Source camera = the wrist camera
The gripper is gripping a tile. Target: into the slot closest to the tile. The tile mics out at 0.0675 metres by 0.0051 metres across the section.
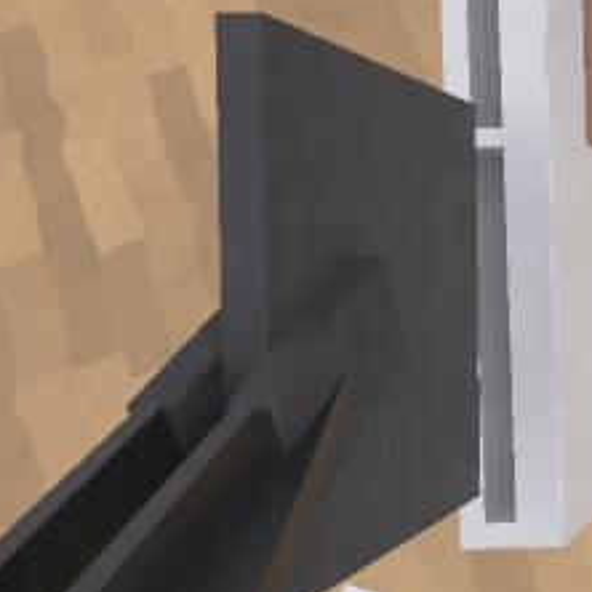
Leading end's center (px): [463, 301]
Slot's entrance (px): [493, 336]
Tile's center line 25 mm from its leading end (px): [408, 306]
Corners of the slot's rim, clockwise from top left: [471, 146], [503, 146], [516, 523], [484, 523]
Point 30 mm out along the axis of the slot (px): [433, 348]
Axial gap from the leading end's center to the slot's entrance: 8.2 mm
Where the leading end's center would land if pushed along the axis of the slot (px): [479, 300]
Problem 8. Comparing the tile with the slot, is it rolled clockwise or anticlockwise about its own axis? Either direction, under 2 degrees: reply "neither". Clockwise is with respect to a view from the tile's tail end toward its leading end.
neither
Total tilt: 0 degrees
